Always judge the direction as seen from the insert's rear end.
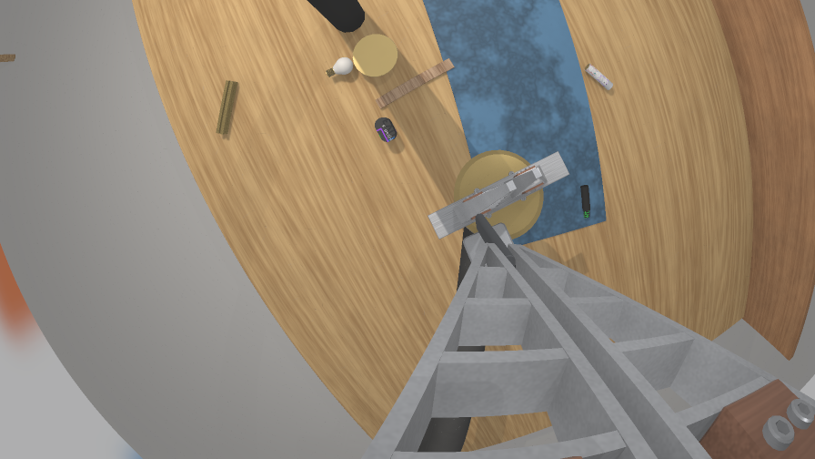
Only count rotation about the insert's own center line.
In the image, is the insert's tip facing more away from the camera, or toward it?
Away
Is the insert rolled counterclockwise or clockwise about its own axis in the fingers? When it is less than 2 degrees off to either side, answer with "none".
Counterclockwise
